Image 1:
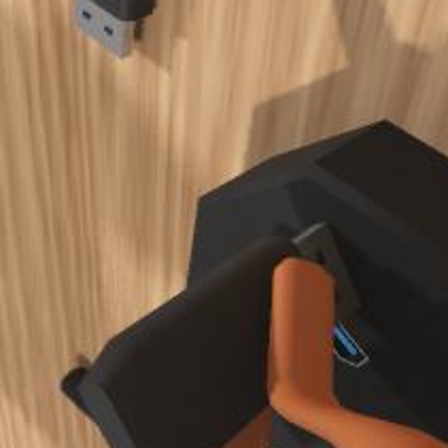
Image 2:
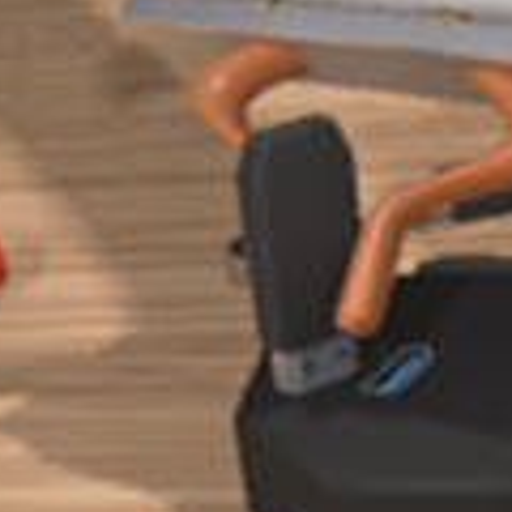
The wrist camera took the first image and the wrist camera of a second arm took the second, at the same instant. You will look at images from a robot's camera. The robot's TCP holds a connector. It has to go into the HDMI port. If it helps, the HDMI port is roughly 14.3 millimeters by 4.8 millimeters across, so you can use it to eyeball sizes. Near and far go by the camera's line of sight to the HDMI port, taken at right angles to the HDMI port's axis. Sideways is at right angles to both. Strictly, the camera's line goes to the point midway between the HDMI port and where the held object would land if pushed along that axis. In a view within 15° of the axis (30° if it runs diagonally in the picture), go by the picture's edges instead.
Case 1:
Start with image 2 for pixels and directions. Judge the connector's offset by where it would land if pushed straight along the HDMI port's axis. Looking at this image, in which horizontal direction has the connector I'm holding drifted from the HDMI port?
To the left.

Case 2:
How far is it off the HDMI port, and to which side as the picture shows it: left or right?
12.8 mm to the left

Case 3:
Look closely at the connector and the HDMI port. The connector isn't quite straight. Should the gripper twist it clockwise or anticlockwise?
anticlockwise

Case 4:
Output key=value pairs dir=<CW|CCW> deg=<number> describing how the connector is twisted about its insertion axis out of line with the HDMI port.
dir=CW deg=24

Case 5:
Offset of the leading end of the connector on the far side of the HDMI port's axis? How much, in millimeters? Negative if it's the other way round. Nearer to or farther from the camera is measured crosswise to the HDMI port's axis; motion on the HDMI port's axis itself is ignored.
-0.1

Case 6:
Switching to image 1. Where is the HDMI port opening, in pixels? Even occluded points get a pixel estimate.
[330, 329]

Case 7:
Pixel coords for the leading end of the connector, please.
[334, 265]

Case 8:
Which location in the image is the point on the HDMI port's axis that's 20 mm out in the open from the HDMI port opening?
[250, 398]

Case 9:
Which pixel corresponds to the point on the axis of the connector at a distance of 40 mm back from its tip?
[137, 417]

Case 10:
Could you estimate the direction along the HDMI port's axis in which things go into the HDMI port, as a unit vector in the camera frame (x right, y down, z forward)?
[0.60, -0.47, 0.65]

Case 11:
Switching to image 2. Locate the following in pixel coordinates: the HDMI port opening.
[401, 370]

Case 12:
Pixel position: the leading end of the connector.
[321, 378]

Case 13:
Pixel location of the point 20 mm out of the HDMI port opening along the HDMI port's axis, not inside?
[390, 259]

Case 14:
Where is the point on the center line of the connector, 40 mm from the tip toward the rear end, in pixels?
[293, 149]

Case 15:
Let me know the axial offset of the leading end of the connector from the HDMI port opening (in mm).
0.1 mm

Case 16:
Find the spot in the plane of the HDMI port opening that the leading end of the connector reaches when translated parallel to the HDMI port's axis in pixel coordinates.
[321, 379]

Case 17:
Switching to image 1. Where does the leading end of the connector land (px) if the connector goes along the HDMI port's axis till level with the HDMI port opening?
[334, 265]

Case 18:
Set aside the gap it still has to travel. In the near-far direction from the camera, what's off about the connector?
It's too near the camera.

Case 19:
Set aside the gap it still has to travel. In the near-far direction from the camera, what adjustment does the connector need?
Move it farther from the camera.
